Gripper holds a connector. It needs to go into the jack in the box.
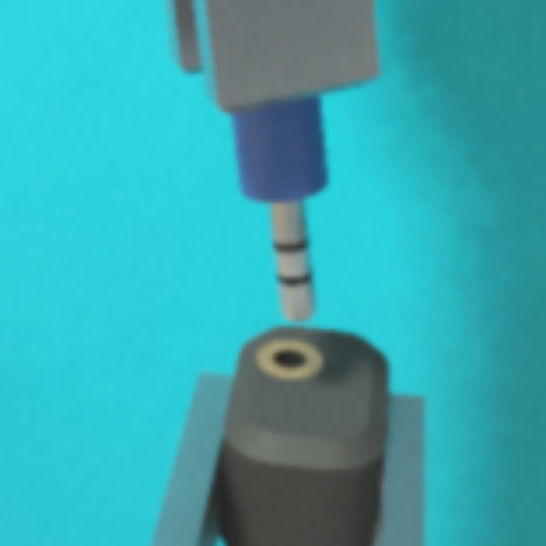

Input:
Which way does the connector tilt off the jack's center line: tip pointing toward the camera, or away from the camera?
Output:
toward
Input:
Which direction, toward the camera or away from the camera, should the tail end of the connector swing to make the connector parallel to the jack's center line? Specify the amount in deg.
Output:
toward, 4 degrees
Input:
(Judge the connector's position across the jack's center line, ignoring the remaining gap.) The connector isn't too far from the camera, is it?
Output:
No, it isn't.
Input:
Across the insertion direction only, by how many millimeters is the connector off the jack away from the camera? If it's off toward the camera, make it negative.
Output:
-6.1 mm
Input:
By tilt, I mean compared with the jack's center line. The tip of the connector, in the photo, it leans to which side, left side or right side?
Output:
right
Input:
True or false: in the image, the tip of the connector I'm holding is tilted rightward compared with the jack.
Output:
True
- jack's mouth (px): (289, 359)
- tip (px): (300, 316)
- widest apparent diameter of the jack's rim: 35 px
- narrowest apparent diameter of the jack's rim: 20 px
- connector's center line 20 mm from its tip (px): (277, 124)
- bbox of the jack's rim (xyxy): [271, 349, 307, 369]
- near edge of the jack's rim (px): (288, 369)
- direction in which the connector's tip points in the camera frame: [0.07, 0.95, 0.32]
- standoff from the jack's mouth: 9.4 mm
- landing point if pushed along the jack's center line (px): (294, 393)
